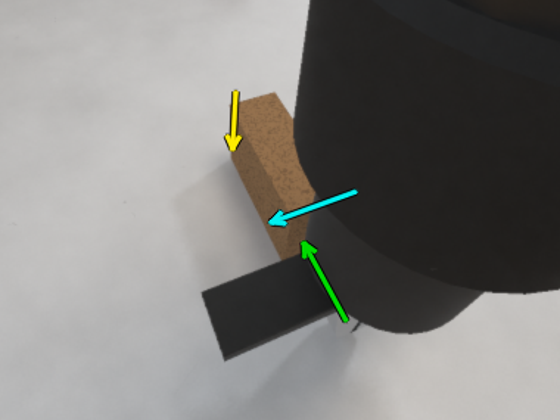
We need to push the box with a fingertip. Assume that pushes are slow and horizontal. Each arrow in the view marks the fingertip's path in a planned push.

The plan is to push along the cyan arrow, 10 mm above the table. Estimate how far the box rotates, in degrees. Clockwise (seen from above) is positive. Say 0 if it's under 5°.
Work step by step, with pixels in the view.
The push goes from (355, 191) to (271, 222).
In the view, it goes mostly left.
The center of mass is at (278, 175). Projected to the push's height, it's at (277, 189).
The push's line passes below the center of mass.
Pushing left, below the center of mass, turns it clockwise.
Answer: 51
